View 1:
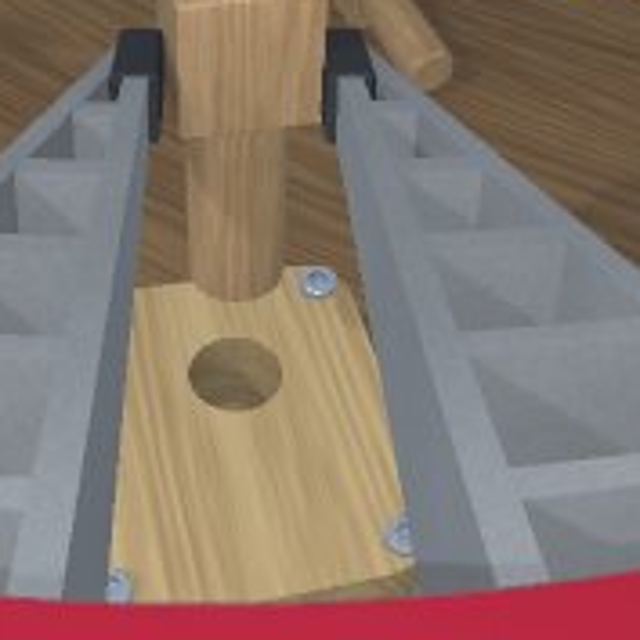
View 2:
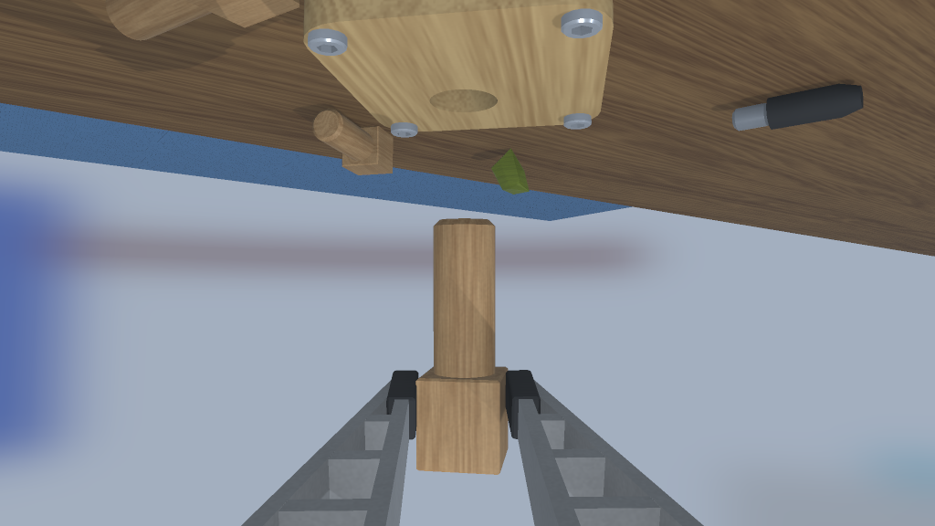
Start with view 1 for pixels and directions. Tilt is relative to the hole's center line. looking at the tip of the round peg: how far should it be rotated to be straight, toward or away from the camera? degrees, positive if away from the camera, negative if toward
+5°

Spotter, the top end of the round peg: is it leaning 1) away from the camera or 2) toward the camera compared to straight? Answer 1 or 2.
1
